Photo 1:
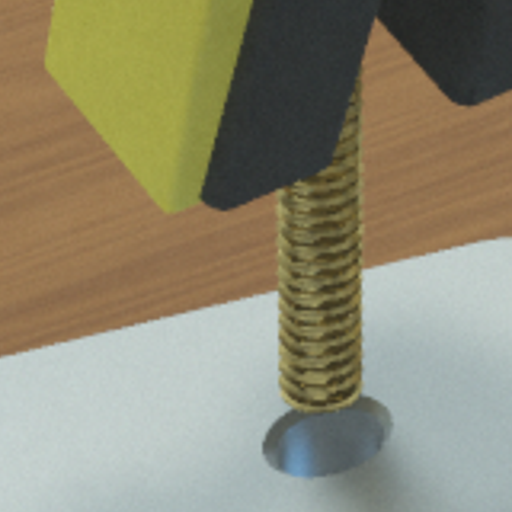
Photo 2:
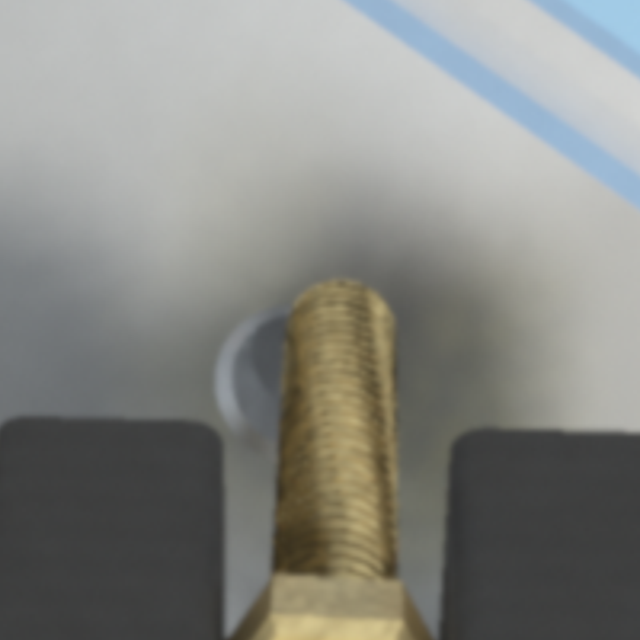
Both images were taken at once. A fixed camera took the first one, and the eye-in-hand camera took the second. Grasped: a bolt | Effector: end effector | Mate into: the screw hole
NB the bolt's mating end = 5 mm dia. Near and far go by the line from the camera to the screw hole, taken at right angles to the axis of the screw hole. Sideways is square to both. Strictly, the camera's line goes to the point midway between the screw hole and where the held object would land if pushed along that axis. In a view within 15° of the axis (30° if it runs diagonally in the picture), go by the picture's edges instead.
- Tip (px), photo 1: (320, 391)
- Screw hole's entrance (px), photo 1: (327, 435)
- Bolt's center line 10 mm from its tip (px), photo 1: (320, 246)
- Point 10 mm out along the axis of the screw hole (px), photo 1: (293, 294)
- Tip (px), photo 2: (340, 328)
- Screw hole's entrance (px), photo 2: (298, 386)
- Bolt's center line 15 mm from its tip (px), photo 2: (337, 470)
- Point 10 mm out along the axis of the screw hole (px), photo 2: (256, 454)
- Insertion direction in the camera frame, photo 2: [0.16, -0.34, 0.93]
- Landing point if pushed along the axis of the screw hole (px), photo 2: (342, 325)
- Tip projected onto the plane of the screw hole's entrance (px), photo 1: (322, 399)

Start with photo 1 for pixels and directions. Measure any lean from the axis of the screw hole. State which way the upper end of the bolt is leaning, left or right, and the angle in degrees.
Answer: Right, 11 degrees

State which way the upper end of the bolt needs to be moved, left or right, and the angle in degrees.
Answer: Left, 11 degrees

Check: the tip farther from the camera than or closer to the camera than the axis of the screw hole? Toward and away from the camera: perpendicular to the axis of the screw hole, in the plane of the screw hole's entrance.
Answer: Farther

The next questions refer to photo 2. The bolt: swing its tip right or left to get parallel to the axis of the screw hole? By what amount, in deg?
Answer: 11° right

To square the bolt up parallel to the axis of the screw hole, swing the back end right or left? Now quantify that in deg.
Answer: 11° left
